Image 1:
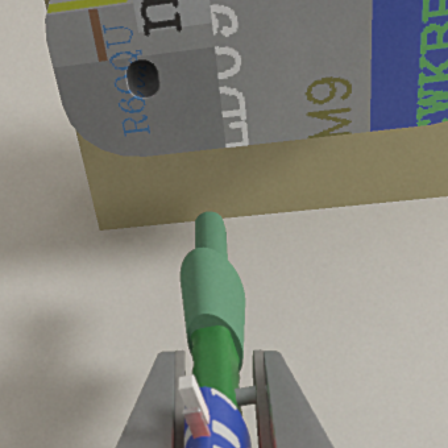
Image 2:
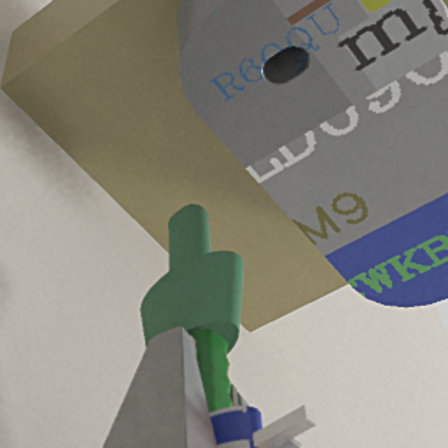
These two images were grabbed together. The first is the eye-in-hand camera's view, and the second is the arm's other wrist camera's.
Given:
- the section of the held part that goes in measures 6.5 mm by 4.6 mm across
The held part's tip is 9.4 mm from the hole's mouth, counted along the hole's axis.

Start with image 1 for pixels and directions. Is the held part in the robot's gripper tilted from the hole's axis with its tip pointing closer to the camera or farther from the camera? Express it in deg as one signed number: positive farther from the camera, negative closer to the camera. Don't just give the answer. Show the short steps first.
If it were straight, the held part would be seen about 40° from end-on
It's seen about 40° from end-on
Its back end leans 40 - 40 = 0°
=> 0

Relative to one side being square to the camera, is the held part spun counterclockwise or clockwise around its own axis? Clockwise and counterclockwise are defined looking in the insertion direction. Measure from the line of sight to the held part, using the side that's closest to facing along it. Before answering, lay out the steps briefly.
Across its tip, its midline runs from [196, 228] to [224, 223]
Square to the camera, that would run from [196, 226] to [224, 225]
So it's rolled about 12° counterclockwise
=> Counterclockwise

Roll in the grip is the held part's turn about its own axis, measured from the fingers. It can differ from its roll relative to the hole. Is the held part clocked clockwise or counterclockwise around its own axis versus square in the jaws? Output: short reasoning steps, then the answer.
Across its tip, its midline runs from [196, 228] to [224, 223]
Square in the fingers, that would run from [196, 226] to [224, 225]
So it's rolled about 14° counterclockwise
=> Counterclockwise

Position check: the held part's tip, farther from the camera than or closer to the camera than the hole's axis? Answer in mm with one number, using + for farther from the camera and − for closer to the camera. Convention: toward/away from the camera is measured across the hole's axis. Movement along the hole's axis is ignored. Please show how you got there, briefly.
Image 1: tip at [210, 226], hole at [142, 79]
Image 2: tip at [188, 218], hole at [286, 65]
Let g be the gap along the axis, d the offset away from image 1's camera, and s the offset to the right in image 1
s ≈ 10.8 mm
In image 1 it looks 22.8 mm out along the axis: 0.51 g + 0.86 d - 0.06 s = 22.8
In image 2 it looks -18.0 mm across the axis (right is positive): -0.96 d + 0.28 s = -18.0
Solving: g = 9.0 mm, d = 21.9 mm
=> 21.9

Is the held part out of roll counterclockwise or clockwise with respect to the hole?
Counterclockwise

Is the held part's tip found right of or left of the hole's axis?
Right
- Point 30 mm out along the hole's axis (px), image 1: [135, 199]
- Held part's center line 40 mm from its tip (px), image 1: [218, 424]
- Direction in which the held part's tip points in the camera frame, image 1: [0.06, -0.66, 0.74]
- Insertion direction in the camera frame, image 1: [0.06, -0.66, 0.75]
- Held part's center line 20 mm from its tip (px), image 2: [191, 314]
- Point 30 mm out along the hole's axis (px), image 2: [311, 198]
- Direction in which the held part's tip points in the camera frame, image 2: [0.06, -0.66, 0.74]
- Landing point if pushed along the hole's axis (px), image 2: [186, 180]
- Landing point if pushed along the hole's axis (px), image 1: [209, 190]
